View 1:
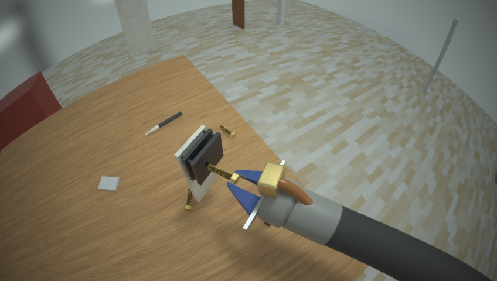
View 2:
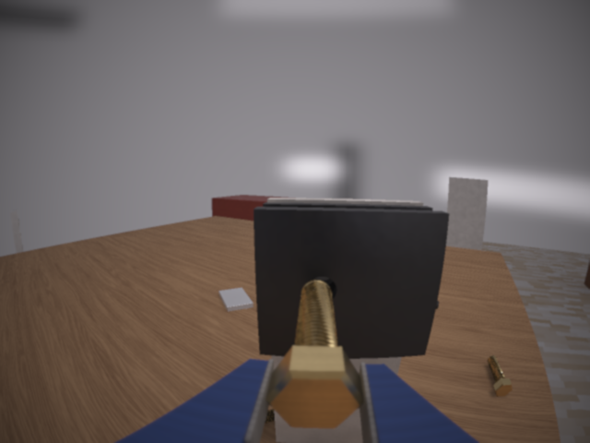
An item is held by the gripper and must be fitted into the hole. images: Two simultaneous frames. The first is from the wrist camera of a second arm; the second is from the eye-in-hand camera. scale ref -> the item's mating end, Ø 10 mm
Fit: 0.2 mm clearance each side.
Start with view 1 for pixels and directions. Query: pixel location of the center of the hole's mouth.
[206, 164]
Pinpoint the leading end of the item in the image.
[209, 166]
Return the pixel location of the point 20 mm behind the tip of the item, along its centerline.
[220, 172]
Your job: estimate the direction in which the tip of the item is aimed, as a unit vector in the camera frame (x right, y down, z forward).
[-0.88, -0.36, 0.31]
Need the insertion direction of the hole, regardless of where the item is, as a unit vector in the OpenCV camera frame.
[-0.87, -0.37, 0.32]
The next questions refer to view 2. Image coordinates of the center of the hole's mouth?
[322, 290]
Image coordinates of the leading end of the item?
[316, 293]
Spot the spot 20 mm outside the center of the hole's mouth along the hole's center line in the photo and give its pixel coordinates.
[322, 318]
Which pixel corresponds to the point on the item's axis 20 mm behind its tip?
[316, 324]
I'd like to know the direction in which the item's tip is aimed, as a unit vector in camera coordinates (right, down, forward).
[0.07, -0.17, 0.98]
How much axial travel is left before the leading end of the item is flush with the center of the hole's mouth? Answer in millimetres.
7.1 mm
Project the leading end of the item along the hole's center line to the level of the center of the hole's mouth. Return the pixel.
[316, 285]
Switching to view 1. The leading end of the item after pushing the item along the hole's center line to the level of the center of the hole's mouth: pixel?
[205, 164]
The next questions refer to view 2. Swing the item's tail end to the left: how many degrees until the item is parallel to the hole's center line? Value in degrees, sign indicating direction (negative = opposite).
1.2
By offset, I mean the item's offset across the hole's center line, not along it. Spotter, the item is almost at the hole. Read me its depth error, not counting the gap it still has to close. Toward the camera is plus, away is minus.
+2.0 mm
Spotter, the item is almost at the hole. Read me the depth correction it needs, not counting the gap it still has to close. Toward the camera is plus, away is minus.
-2.0 mm
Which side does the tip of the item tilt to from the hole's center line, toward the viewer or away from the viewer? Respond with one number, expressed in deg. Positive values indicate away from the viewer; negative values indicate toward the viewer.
-0.2
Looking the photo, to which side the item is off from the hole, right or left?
Left
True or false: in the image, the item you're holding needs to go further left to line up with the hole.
False
